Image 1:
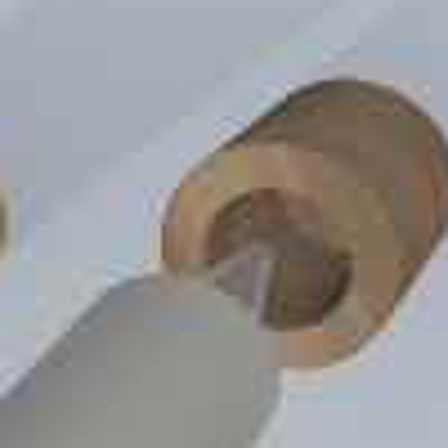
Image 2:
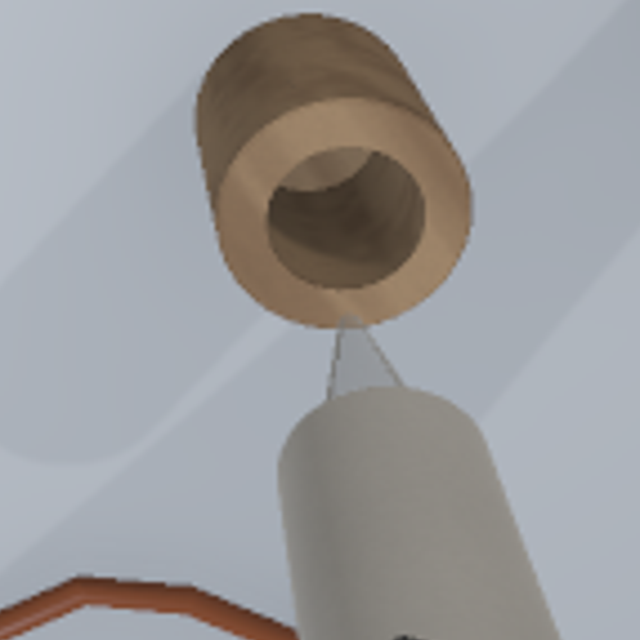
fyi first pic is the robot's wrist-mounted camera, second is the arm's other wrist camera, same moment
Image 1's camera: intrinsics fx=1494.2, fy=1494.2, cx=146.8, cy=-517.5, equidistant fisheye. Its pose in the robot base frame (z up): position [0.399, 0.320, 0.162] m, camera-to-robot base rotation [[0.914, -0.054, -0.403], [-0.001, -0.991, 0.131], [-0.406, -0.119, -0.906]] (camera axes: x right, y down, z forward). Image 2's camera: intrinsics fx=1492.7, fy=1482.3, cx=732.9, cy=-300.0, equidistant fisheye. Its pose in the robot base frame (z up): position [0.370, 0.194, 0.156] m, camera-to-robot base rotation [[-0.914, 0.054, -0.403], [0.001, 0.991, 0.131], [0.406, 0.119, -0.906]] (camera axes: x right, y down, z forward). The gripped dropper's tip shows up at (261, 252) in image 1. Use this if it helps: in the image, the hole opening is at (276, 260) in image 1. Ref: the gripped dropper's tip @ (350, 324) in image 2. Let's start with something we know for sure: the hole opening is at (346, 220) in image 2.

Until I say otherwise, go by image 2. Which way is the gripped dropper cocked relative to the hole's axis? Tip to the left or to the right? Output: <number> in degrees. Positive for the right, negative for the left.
4

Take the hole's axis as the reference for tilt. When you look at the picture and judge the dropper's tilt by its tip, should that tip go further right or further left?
The tip should go further left.

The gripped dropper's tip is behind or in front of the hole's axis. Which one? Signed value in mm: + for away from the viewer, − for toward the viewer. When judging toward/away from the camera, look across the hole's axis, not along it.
4.7

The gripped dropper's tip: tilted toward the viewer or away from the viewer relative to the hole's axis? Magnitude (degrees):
2 degrees away

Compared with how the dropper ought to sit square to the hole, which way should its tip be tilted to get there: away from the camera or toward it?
Toward it

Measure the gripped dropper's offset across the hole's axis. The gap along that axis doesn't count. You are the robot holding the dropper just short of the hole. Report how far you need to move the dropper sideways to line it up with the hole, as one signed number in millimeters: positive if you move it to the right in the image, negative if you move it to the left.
+3.3 mm

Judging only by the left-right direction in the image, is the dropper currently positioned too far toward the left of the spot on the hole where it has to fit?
Yes
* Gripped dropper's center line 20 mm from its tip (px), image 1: (194, 343)
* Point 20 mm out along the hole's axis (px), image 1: (200, 337)
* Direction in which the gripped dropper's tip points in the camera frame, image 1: [0.33, 0.10, 0.94]
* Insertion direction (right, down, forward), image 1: [0.41, 0.12, 0.91]
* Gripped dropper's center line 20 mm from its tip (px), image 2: (377, 442)
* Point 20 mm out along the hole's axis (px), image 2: (389, 320)
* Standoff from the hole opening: 10.8 mm
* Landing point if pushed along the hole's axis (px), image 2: (330, 270)
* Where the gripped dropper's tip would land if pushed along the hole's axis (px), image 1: (298, 215)
